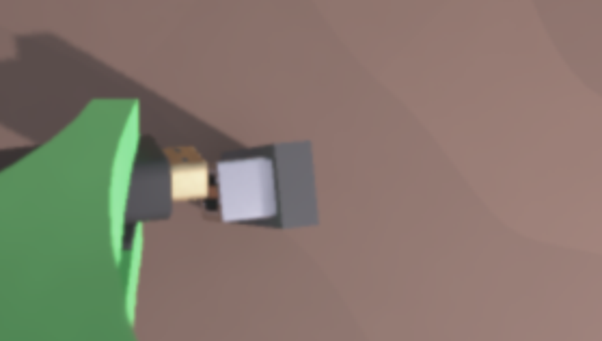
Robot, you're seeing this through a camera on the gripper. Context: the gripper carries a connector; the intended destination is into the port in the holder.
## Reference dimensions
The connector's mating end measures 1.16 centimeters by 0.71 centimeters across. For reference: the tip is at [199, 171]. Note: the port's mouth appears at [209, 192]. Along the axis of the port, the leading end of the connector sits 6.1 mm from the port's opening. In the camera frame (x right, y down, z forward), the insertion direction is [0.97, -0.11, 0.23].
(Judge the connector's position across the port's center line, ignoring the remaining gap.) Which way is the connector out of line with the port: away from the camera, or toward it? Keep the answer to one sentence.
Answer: It is out of line toward the camera.
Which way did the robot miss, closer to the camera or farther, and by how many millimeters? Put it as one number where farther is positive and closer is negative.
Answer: -17.0 mm
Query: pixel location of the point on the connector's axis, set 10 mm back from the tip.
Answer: [146, 176]
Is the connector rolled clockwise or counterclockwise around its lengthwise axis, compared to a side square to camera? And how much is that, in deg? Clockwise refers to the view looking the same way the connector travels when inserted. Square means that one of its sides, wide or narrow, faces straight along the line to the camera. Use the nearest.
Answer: 21.7° clockwise
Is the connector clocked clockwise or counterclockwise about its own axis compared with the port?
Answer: clockwise
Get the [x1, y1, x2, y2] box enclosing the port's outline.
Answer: [201, 173, 218, 211]
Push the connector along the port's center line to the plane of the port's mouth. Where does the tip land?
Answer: [230, 168]
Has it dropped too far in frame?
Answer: No
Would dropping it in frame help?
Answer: Yes
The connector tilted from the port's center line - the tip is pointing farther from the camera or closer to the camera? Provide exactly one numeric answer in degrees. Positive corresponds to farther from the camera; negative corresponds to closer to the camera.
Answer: 0.0
